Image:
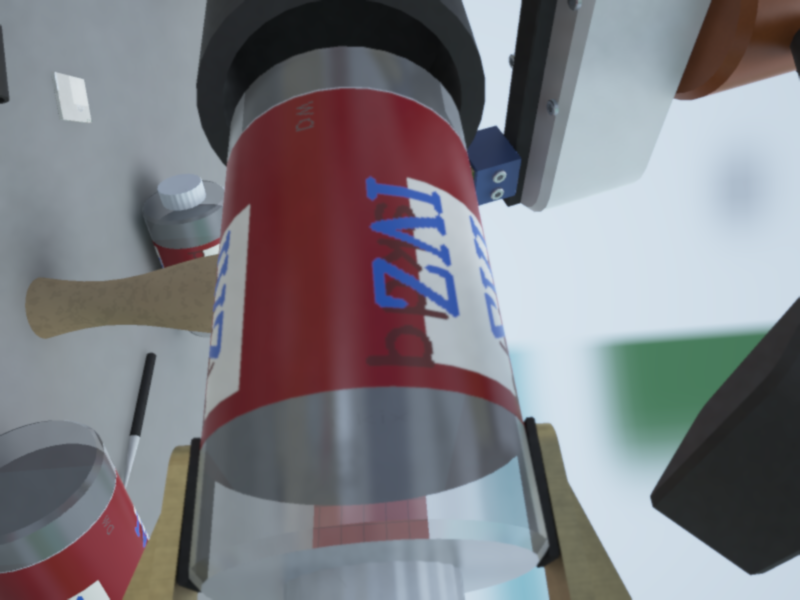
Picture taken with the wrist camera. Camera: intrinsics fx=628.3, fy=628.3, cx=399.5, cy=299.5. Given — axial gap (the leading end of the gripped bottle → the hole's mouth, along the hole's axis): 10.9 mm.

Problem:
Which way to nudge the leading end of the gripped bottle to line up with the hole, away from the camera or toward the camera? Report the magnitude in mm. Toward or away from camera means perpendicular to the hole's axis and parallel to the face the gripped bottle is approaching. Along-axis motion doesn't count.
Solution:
toward, 1.0 mm
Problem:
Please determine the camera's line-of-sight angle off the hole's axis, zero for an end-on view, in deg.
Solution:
37°
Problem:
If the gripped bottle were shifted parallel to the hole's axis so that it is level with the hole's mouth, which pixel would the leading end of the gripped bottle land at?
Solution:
(345, 116)
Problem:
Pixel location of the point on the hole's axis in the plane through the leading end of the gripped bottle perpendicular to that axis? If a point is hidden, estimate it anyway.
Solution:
(347, 140)
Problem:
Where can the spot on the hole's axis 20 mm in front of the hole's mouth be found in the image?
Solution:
(350, 164)
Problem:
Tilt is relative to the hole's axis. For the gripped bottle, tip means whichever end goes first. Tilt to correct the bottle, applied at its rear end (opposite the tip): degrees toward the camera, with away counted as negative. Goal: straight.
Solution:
2°
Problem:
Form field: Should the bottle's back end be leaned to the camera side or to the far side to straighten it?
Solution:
The back end should be leaned 2° to the camera side.
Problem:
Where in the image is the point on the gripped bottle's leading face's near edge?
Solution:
(338, 49)
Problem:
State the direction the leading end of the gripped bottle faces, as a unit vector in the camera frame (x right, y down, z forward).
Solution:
[-0.09, -0.83, 0.55]
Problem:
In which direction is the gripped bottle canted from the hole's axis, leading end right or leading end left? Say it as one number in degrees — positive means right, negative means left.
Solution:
2
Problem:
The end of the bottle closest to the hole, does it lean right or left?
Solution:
It leans right.
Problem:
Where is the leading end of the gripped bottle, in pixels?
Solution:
(347, 143)
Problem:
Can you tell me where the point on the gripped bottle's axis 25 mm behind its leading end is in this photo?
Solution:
(352, 216)
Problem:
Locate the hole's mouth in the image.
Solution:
(345, 113)
